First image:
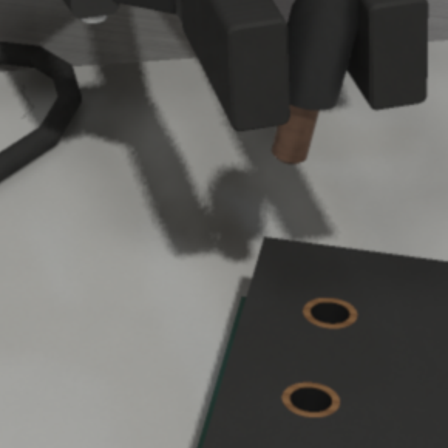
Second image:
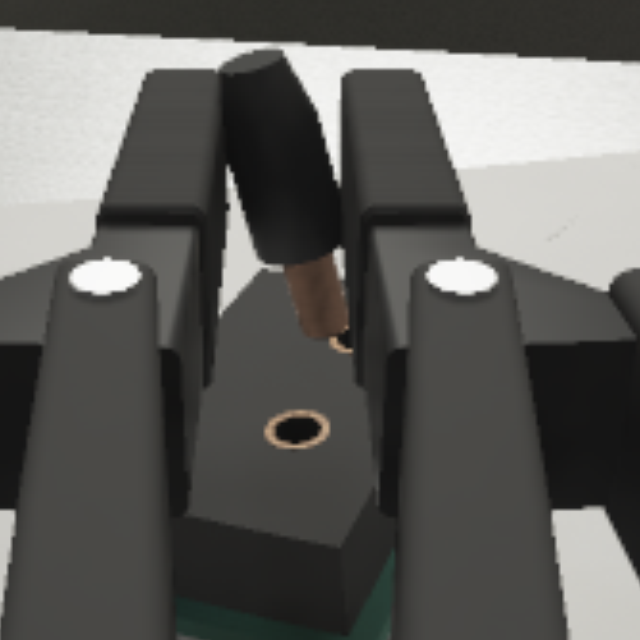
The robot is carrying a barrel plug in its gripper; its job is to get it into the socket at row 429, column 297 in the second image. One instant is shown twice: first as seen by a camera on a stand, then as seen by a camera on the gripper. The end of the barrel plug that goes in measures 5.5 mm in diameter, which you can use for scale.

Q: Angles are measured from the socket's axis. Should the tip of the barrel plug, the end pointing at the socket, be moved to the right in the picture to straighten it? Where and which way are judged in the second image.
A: No

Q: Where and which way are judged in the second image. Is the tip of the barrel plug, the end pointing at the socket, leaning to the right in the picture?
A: Yes

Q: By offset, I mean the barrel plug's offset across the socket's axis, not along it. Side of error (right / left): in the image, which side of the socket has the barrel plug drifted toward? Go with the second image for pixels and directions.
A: Right

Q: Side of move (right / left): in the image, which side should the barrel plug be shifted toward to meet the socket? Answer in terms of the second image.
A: Left

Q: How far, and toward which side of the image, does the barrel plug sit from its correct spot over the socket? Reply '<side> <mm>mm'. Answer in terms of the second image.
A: right 4.6mm

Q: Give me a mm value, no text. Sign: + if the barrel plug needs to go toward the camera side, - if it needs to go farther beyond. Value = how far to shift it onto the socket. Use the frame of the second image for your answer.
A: -11.4

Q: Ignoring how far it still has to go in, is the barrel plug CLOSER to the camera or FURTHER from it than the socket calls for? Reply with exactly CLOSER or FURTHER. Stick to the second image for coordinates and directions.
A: CLOSER

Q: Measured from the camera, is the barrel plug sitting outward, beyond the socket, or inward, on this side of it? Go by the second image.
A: Inward
